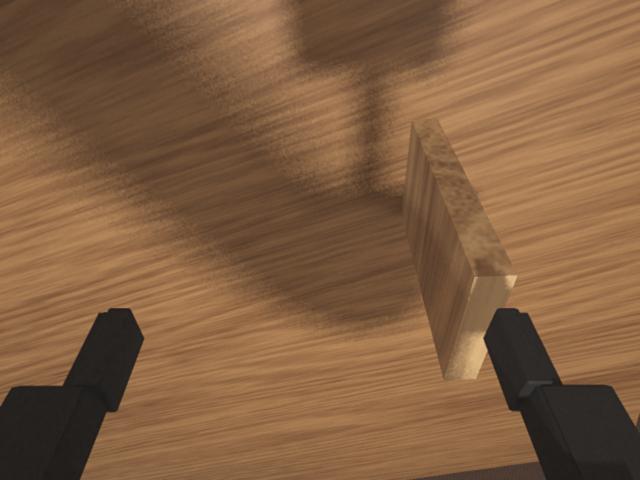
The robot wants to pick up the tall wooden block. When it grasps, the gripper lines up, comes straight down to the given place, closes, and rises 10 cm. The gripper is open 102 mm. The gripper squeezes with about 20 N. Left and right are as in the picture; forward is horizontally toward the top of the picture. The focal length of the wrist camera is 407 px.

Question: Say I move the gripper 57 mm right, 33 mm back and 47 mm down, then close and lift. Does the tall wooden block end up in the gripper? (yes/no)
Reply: yes
